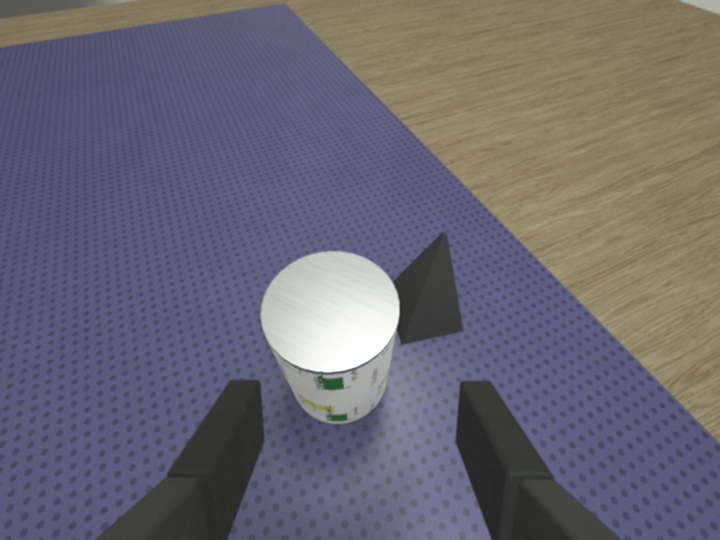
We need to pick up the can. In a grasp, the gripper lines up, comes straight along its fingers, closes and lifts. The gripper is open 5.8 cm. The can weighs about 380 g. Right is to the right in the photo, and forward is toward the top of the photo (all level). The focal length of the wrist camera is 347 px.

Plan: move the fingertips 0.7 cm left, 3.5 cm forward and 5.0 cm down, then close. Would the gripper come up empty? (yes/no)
yes

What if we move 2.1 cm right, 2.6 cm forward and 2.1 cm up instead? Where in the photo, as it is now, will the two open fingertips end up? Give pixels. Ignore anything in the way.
(334, 301) and (531, 302)

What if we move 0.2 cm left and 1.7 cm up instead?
(241, 394) and (464, 395)
